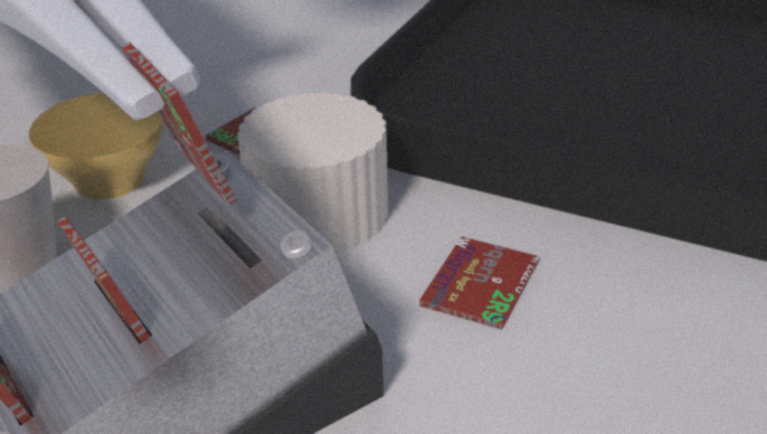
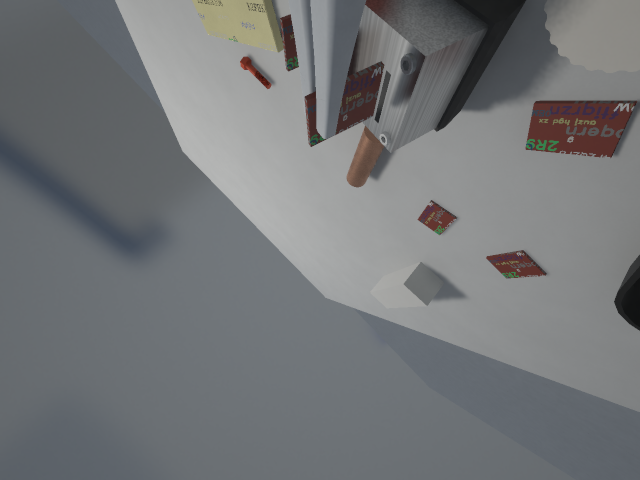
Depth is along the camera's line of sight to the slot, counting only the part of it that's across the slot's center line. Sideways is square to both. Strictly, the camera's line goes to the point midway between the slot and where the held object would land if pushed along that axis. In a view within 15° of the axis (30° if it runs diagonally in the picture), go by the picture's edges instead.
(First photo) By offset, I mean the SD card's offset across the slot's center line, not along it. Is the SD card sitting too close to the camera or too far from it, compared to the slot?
Too far
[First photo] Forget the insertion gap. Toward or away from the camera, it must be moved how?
Toward the camera
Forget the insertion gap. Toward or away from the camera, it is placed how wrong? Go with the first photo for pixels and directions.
Too far away from the camera
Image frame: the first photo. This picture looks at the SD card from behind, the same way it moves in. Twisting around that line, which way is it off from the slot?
Clockwise.
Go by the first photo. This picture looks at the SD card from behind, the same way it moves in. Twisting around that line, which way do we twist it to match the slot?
Counterclockwise.
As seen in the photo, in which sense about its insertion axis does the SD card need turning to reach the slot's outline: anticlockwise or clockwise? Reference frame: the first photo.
anticlockwise
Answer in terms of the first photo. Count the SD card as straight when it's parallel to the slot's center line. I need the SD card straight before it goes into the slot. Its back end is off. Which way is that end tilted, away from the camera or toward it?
Toward the camera.
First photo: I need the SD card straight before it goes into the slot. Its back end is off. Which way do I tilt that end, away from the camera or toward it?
Away from the camera.
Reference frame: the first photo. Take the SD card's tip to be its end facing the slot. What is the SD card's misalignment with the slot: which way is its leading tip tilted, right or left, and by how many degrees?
Right, 2 degrees
